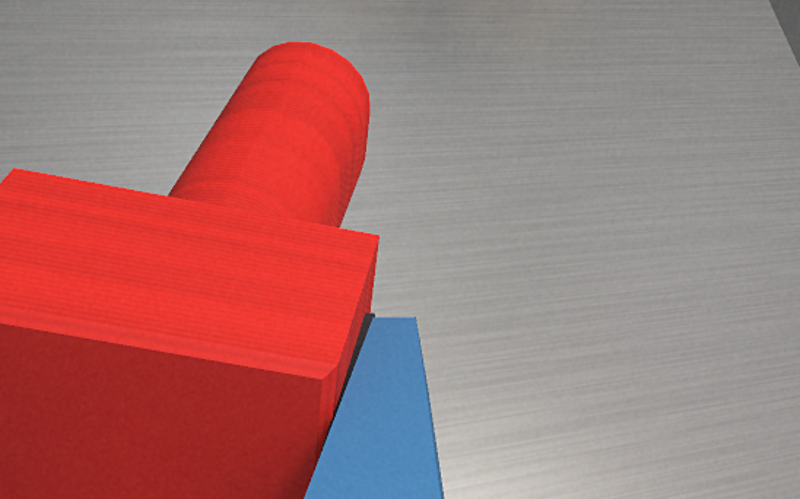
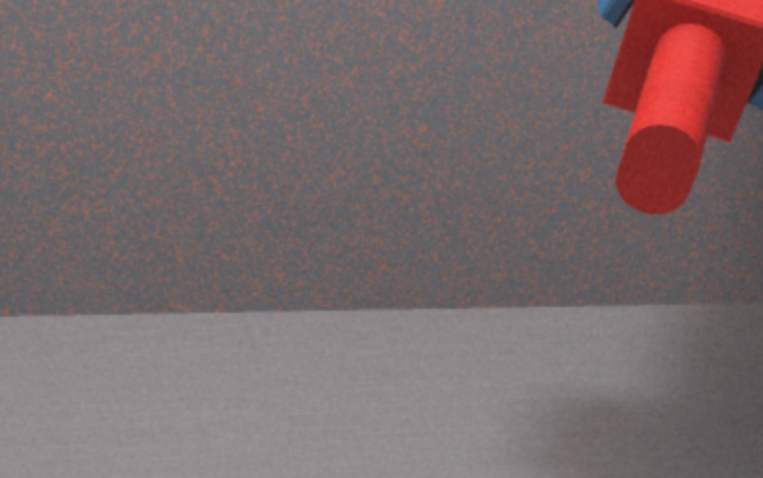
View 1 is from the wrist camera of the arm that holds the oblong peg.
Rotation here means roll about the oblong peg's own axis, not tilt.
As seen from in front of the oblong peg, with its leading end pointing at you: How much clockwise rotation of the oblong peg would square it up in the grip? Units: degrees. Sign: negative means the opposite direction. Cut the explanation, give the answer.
14
